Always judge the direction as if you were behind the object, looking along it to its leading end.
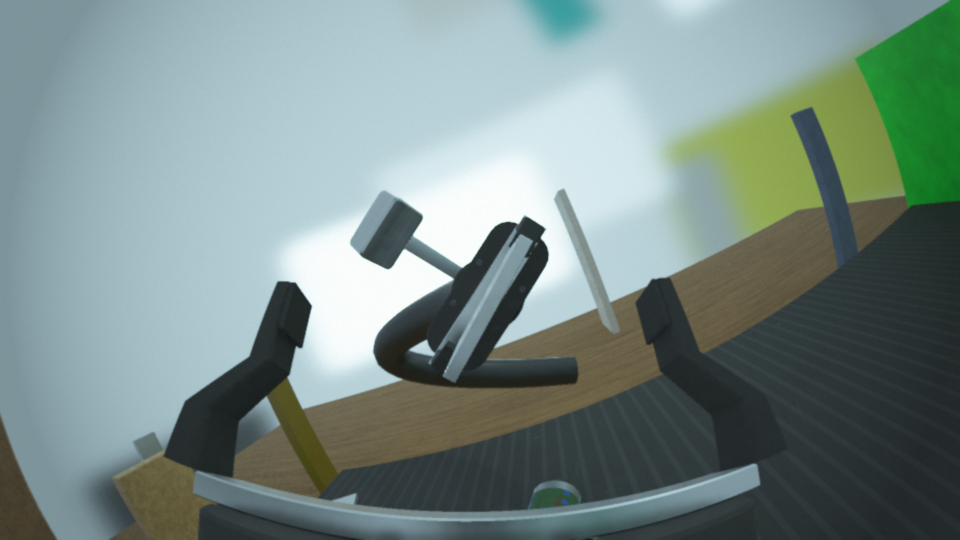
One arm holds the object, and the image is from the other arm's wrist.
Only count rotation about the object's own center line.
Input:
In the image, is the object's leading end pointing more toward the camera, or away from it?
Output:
toward
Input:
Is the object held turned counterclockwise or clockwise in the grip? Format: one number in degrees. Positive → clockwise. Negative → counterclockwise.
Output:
4
